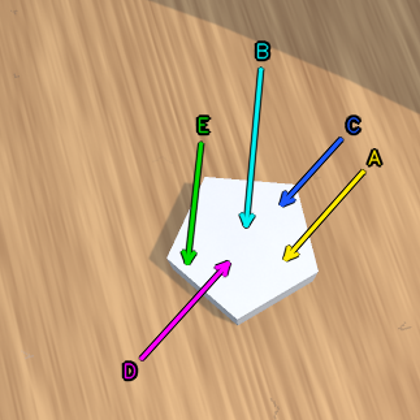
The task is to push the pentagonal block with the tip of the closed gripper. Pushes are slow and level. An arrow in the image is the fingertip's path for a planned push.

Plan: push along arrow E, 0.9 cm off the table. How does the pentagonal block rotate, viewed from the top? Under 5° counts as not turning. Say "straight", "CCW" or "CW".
CCW
